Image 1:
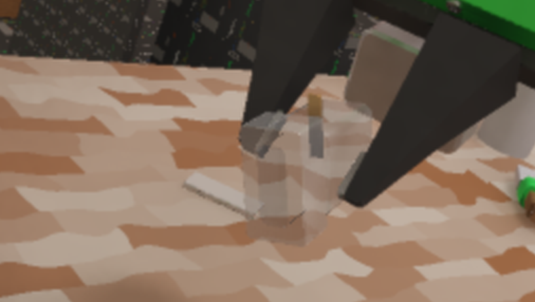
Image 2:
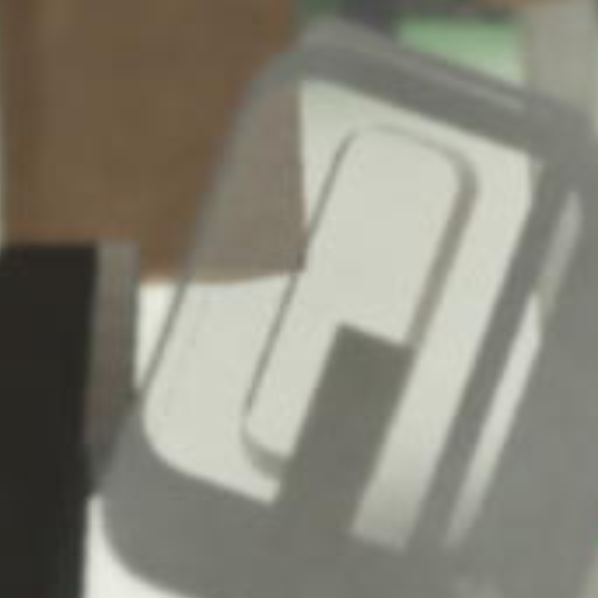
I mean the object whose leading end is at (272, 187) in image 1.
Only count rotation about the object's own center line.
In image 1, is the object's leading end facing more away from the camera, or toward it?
toward
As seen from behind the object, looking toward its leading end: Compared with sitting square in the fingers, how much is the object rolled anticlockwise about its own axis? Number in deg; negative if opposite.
-20
